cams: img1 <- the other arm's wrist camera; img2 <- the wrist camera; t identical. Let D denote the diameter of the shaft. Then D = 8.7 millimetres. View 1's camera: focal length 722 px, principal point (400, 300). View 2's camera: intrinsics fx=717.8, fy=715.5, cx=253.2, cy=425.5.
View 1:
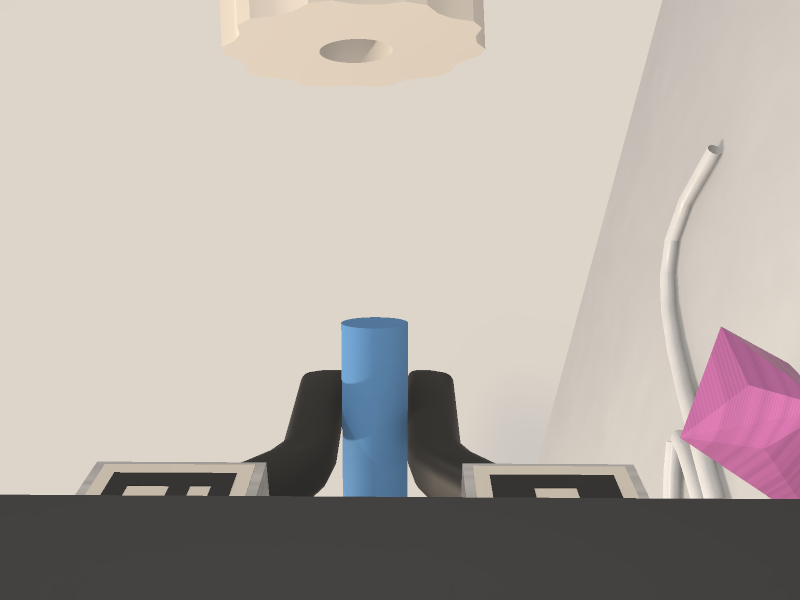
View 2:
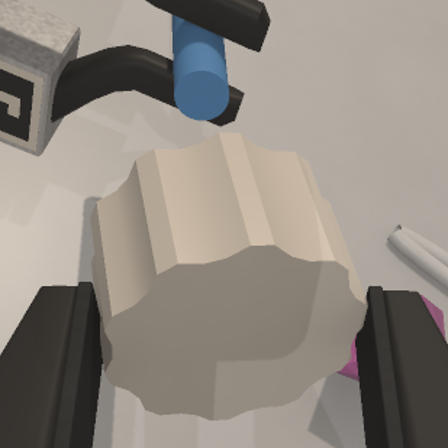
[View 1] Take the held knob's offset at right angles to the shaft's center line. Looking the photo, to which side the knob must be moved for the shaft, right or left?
Right

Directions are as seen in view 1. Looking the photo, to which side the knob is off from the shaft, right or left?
Left

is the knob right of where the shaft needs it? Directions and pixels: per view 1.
no

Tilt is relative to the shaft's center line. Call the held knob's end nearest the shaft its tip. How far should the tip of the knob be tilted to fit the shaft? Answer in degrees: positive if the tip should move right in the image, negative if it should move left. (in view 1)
-2.2°

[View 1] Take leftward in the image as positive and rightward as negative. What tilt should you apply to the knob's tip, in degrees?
2.2°

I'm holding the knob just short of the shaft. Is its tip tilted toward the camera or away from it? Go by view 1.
Toward the camera.
